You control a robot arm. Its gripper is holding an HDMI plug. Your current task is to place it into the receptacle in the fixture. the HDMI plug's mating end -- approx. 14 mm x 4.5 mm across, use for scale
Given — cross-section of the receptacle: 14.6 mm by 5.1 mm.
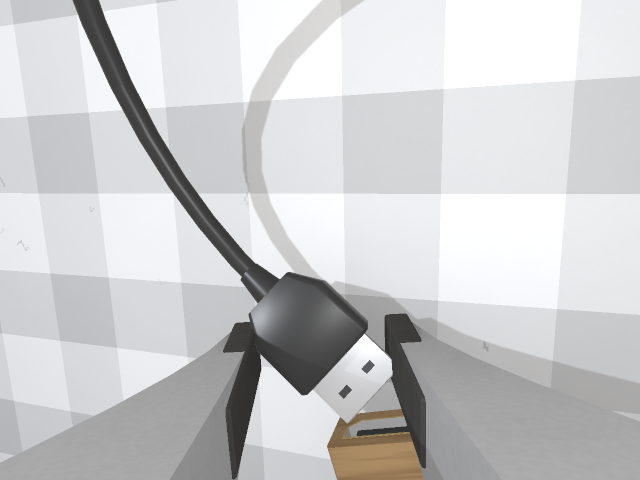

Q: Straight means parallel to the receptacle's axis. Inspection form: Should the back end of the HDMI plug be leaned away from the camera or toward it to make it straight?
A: The back end should be leaned 15° toward the camera.
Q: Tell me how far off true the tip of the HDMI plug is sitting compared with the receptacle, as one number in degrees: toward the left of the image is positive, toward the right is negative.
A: -31°
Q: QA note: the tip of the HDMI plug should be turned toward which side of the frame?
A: Left
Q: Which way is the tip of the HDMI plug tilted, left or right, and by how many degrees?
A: Right, 31 degrees
